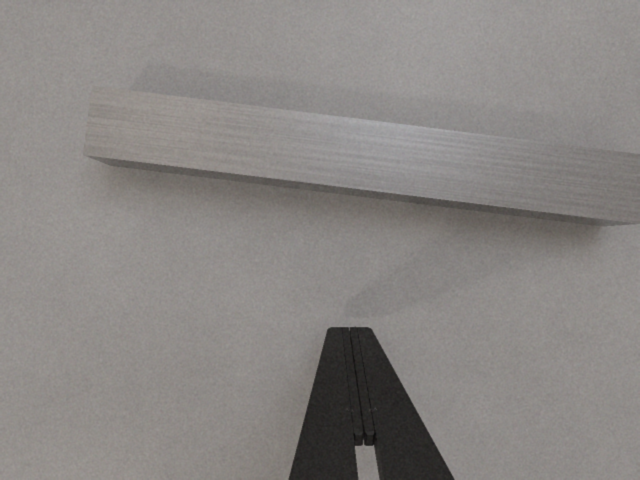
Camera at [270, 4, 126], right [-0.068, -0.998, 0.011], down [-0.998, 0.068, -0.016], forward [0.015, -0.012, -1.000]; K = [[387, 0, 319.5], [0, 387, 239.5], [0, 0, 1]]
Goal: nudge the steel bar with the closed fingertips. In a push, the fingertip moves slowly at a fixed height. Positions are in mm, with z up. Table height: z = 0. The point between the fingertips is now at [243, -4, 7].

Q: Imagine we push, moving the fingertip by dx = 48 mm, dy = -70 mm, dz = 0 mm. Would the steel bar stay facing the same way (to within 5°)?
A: No
